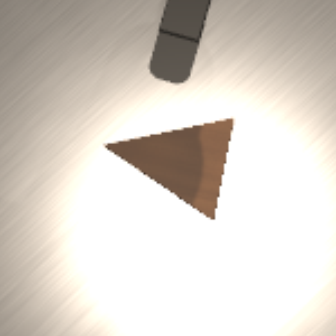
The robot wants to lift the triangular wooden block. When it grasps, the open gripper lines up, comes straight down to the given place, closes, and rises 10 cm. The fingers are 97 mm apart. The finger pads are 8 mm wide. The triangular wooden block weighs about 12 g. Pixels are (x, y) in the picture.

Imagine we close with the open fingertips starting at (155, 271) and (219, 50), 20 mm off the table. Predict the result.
A finger catches its edge, and pushes it aside.
